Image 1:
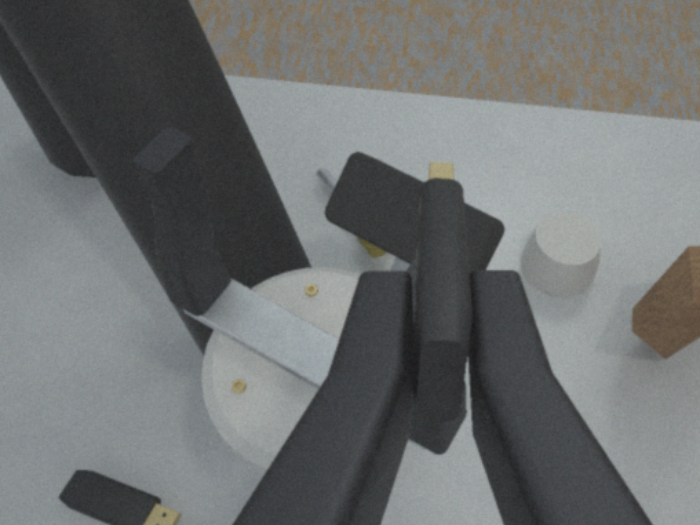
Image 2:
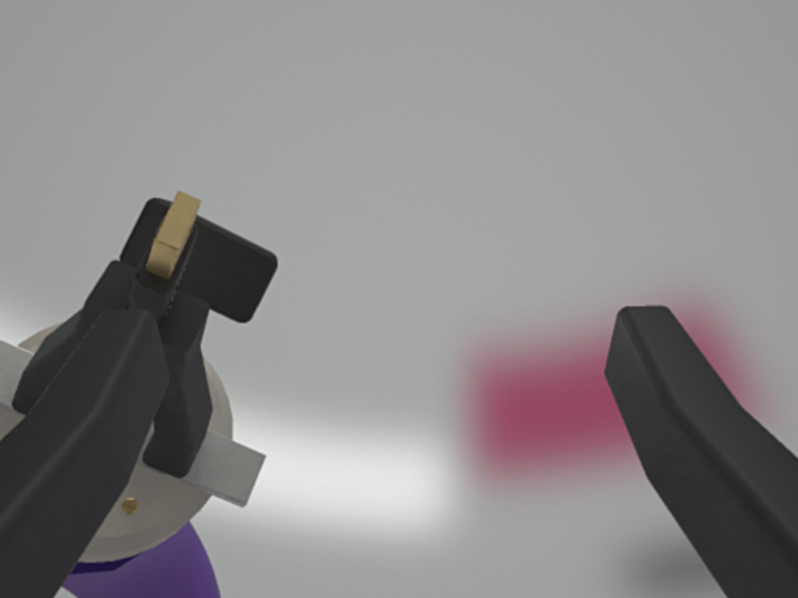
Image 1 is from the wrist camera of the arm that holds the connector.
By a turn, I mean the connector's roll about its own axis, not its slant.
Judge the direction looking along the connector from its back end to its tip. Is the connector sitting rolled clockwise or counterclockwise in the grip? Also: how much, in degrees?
Clockwise, 4°
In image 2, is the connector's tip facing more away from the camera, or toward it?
Toward
